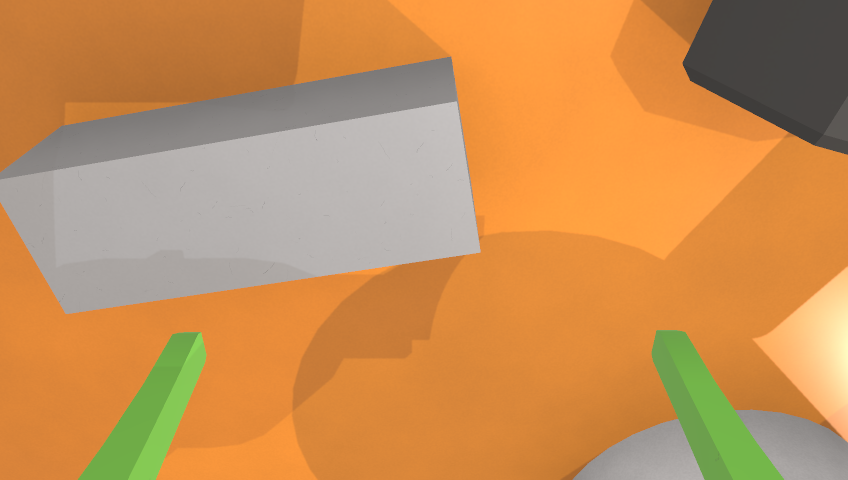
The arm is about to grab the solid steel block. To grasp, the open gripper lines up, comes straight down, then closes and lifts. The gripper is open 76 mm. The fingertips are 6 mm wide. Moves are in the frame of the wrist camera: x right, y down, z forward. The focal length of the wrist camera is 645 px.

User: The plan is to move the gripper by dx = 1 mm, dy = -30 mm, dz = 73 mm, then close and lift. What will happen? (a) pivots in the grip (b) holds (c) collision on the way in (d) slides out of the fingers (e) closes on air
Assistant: c
